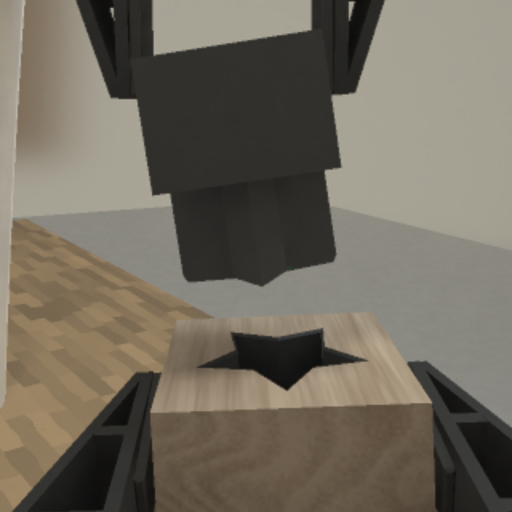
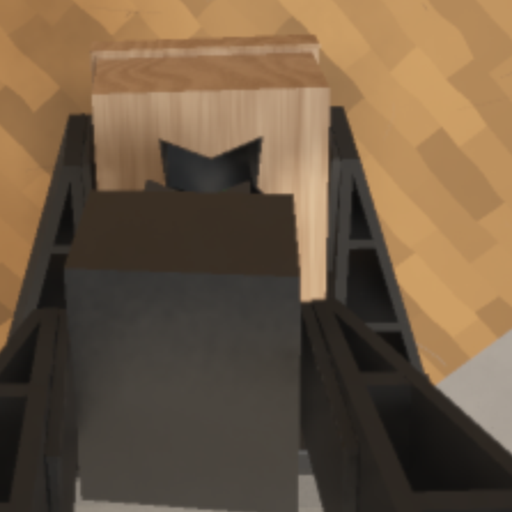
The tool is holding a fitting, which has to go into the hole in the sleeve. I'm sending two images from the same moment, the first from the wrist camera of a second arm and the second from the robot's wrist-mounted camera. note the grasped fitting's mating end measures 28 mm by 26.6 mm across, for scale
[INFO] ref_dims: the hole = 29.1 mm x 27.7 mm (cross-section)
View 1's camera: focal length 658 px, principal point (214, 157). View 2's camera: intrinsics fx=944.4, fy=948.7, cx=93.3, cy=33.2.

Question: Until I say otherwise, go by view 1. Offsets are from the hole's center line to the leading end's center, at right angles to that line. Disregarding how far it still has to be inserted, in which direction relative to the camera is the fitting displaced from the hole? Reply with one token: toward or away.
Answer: away

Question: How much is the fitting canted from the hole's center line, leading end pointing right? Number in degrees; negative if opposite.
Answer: 6

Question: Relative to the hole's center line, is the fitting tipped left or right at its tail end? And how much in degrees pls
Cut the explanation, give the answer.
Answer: Left, 6°

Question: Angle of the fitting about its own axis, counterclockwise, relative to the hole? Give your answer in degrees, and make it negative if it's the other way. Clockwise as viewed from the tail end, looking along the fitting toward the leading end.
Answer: 0
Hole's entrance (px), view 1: (280, 353)
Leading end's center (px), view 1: (259, 266)
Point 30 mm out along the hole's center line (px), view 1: (272, 194)
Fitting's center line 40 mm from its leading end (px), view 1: (227, 54)
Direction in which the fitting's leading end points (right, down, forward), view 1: [0.15, 0.99, 0.07]
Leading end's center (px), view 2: (199, 239)
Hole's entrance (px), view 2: (211, 201)
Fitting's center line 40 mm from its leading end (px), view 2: (184, 395)
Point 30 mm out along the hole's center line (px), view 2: (222, 291)
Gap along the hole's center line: 16 mm
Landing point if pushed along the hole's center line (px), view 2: (195, 194)
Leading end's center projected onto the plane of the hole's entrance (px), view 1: (264, 351)
